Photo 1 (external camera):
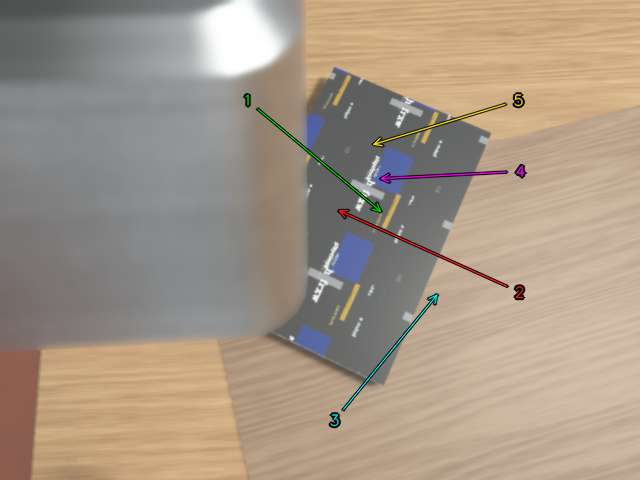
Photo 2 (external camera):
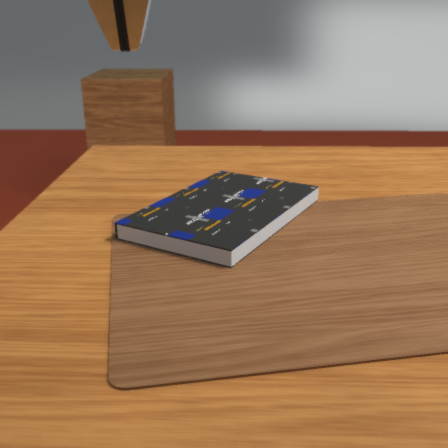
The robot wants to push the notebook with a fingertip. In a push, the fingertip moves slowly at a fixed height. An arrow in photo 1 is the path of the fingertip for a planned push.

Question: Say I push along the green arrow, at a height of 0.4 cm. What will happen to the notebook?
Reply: It slides, and turns clockwise by about 20° (seen from above).
